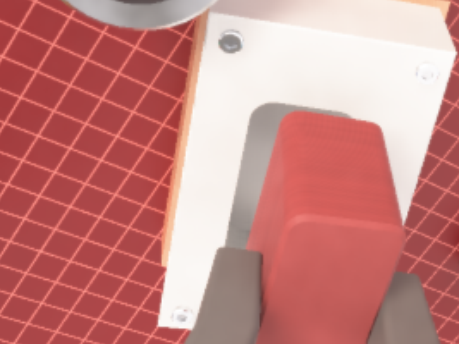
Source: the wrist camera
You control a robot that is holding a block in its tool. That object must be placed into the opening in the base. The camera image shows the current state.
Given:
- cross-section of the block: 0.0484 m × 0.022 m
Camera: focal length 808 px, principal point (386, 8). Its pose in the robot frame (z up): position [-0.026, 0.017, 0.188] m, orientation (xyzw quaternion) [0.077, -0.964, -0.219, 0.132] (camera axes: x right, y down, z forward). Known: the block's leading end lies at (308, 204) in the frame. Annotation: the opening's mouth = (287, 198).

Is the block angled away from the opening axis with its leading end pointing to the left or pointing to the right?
Left
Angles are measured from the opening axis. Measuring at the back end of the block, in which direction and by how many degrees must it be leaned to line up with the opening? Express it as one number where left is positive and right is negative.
+2°
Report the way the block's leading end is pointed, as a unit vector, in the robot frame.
[-0.08, -0.03, -1.00]
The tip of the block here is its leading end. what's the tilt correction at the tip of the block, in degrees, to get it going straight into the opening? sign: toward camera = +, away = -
-2°
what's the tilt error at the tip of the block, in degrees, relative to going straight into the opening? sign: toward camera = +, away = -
+2°
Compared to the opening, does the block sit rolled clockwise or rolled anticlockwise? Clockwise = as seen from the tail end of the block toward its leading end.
Clockwise
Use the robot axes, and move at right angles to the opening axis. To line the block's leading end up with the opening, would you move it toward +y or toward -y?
+y
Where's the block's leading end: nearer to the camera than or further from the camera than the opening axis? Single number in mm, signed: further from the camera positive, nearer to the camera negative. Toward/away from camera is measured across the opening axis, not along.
-7
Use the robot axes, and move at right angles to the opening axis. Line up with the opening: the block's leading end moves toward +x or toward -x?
+x
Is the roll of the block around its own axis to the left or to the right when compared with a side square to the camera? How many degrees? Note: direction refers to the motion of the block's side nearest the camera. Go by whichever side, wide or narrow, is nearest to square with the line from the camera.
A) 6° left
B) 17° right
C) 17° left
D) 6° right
B
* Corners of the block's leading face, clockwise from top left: (287, 109), (382, 124), (327, 286), (241, 277)
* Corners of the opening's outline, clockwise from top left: (253, 98), (362, 115), (317, 286), (218, 276)
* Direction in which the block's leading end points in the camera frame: [-0.14, -0.46, 0.88]
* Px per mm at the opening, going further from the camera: 3.4
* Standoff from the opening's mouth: 11 mm
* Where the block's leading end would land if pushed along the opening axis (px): (308, 172)
